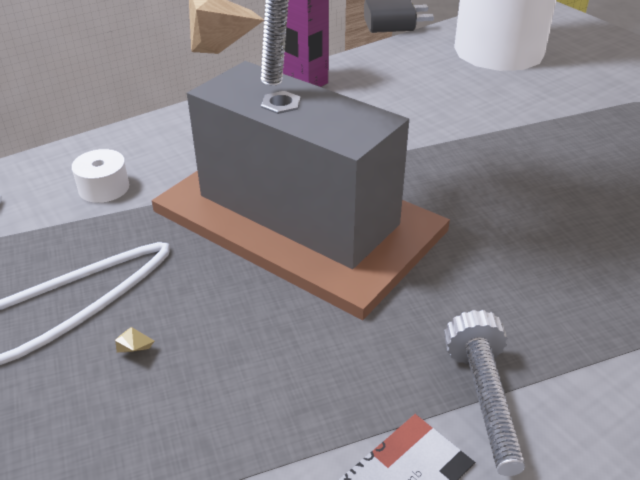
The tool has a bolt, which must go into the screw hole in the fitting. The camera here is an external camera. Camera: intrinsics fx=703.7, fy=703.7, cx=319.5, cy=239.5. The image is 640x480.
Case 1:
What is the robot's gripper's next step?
Tilt the bolt's top 7° left and 2° toward the camera, pivoting on its tip. Shift the bolt 4.7 mm right and 10.6 mm toward the camera. Then push it straight in.
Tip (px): (271, 81)
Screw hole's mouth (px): (280, 100)
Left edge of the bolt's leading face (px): (260, 80)
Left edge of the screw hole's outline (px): (269, 100)
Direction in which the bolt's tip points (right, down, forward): [-0.11, 0.79, 0.60]
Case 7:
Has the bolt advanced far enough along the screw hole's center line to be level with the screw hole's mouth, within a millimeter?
No
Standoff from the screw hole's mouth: 6.1 mm
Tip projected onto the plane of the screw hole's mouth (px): (271, 91)
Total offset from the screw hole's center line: 11.6 mm
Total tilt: 7°
